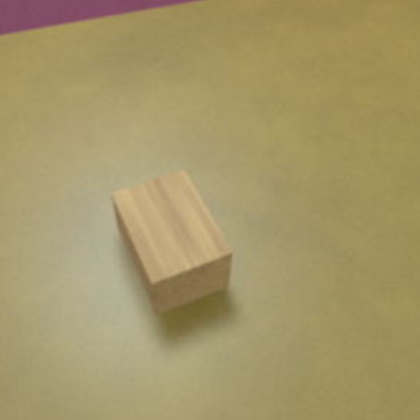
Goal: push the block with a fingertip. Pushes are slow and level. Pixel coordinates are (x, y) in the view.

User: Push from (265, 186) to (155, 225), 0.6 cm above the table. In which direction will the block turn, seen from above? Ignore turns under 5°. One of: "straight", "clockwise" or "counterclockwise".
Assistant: counterclockwise
